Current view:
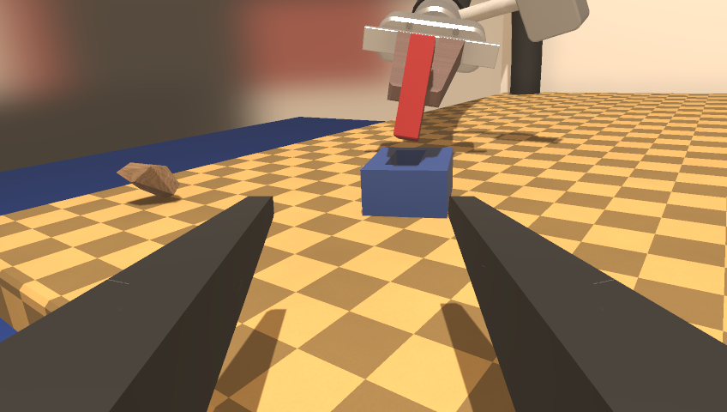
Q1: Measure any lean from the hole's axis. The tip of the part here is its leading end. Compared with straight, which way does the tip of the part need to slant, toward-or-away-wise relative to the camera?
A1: Away from the camera

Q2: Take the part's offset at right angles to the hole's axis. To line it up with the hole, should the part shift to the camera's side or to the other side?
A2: the other side

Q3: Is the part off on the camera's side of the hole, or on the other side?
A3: the camera's side

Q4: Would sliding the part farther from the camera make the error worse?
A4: No

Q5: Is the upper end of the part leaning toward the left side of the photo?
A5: No

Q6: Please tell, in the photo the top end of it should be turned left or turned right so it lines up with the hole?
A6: left

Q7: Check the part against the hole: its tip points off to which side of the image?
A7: Left
